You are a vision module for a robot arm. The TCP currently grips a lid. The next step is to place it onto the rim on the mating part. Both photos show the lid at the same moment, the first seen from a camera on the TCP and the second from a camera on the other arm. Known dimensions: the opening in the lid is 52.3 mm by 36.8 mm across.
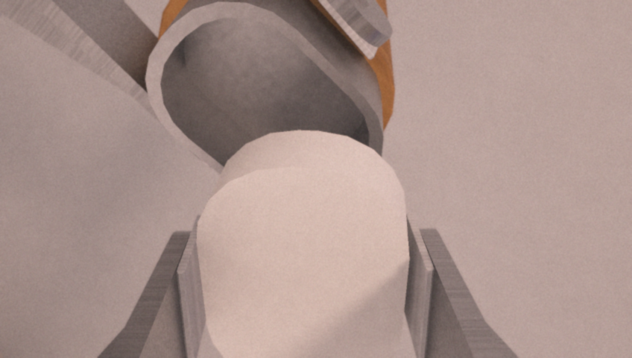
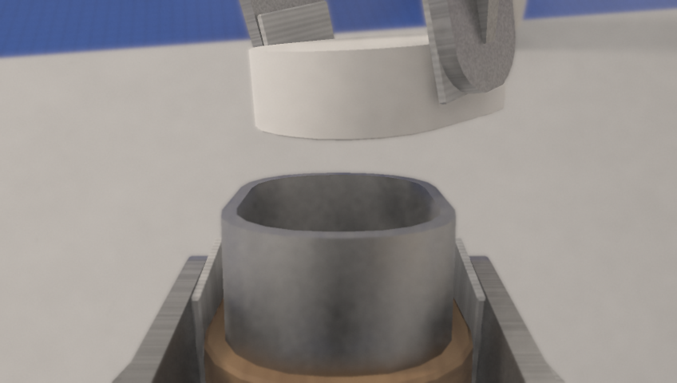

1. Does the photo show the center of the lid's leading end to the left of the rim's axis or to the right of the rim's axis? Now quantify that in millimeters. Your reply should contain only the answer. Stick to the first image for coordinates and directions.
Right, 13.4 mm
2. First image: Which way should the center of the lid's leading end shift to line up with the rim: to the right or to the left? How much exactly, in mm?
Left, 13.4 mm
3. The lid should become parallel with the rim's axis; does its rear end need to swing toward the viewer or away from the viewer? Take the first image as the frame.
Away
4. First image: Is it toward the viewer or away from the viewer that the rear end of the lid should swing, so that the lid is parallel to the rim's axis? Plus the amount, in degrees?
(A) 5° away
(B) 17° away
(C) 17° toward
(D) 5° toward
A
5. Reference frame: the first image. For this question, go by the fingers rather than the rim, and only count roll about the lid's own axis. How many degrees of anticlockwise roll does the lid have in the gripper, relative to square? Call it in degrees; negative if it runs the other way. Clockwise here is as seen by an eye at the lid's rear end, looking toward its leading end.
0
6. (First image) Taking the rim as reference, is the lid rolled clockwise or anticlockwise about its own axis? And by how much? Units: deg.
Clockwise, 44°
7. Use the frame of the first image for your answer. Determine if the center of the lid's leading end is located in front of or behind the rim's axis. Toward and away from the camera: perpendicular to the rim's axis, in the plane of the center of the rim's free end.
Behind
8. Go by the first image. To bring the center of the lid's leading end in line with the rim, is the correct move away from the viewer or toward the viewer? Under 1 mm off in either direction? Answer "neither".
Toward
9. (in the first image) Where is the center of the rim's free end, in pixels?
(267, 119)
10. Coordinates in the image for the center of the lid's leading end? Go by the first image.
(309, 246)
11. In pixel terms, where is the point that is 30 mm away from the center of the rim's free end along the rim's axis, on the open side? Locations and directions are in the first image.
(242, 211)
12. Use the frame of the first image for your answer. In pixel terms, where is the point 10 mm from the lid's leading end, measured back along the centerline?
(304, 277)
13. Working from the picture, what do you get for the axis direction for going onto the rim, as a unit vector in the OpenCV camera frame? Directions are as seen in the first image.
[0.07, -0.59, 0.81]
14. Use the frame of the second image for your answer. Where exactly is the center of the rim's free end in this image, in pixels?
(338, 197)
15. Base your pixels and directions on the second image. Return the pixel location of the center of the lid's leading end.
(384, 113)
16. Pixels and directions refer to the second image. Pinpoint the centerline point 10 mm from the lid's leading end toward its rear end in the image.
(383, 63)
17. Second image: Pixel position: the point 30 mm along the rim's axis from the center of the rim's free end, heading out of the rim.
(338, 14)
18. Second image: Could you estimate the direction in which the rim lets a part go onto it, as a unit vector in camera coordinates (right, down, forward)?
[0.00, 0.98, 0.19]
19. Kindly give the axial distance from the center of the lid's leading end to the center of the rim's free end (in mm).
12.6 mm
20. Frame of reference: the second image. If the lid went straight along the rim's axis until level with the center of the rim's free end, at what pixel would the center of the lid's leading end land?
(383, 174)
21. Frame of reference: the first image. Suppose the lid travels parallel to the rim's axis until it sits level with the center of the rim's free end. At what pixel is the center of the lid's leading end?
(313, 209)
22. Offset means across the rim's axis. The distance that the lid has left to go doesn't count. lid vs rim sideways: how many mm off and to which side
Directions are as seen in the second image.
8.4 mm, right
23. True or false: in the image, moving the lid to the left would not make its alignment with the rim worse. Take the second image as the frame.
True
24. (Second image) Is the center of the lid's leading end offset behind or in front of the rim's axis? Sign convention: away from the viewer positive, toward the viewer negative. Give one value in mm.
23.7
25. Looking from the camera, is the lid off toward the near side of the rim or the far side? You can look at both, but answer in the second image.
Far side
